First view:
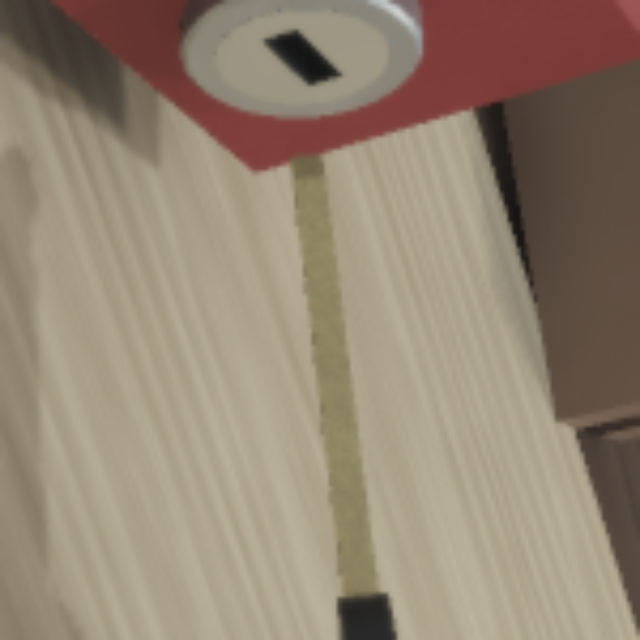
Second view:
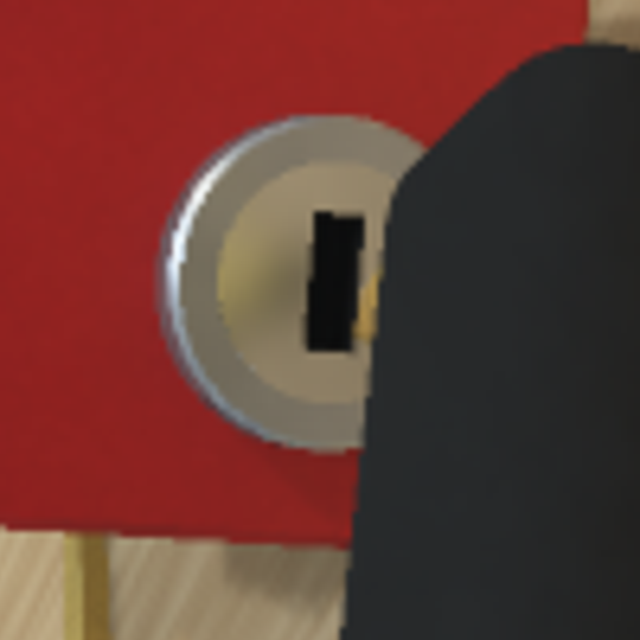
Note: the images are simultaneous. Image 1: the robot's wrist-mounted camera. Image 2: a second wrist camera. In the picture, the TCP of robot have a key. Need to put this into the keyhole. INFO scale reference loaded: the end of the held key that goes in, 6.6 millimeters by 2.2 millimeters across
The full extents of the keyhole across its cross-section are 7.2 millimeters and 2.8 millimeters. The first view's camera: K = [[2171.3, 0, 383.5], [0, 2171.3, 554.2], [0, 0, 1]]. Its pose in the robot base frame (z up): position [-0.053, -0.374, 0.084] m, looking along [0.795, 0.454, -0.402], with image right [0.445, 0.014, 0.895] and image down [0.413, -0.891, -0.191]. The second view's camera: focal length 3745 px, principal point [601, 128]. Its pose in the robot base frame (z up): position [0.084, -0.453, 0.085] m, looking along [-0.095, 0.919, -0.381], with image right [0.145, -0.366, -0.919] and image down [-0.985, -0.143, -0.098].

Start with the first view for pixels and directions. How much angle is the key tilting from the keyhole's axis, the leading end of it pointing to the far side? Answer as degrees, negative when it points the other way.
+0.1
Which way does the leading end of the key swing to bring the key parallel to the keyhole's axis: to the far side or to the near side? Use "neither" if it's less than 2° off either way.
neither
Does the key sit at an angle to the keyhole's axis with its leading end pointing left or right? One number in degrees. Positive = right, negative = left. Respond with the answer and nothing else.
-3.8
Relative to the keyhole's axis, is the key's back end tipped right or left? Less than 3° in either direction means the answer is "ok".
Right
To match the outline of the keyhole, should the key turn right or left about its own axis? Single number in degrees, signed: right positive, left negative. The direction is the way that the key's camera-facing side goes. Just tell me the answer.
-26.4
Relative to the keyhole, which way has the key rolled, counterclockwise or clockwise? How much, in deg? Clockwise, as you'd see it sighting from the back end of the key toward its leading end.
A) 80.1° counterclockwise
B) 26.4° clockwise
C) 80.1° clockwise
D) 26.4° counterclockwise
B
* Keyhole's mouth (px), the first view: [302, 57]
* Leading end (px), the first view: [306, 162]
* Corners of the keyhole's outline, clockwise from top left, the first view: [261, 40], [296, 28], [342, 75], [308, 85]
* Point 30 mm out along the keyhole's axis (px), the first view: [321, 440]
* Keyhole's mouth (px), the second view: [334, 282]
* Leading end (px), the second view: [389, 290]
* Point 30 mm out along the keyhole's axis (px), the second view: [548, 299]
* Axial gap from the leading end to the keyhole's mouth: 8.7 mm
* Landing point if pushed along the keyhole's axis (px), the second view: [334, 285]
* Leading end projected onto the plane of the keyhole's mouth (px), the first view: [301, 57]
